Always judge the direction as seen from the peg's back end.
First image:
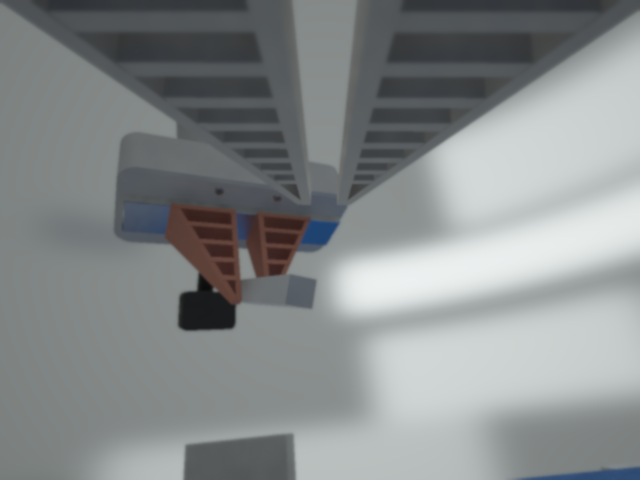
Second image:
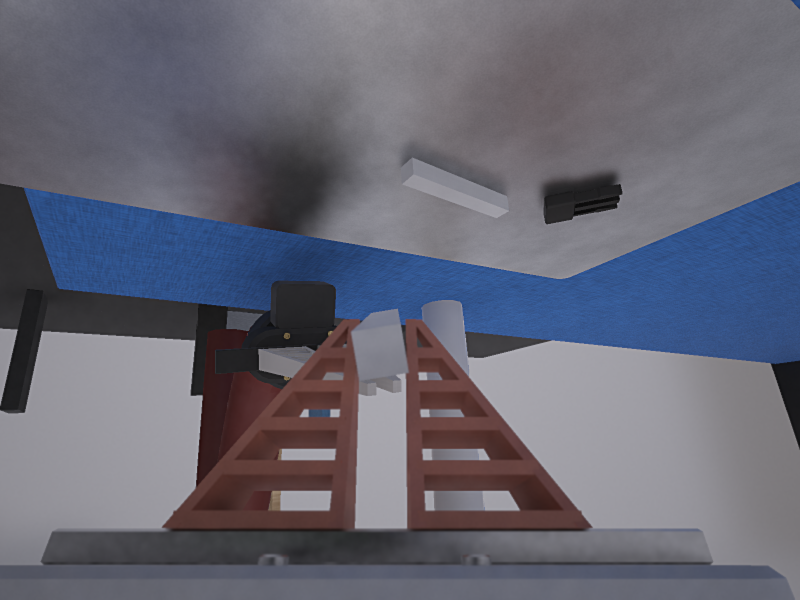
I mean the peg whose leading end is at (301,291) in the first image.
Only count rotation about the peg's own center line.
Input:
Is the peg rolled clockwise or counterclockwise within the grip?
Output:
counterclockwise

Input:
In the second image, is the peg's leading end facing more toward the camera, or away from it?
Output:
away
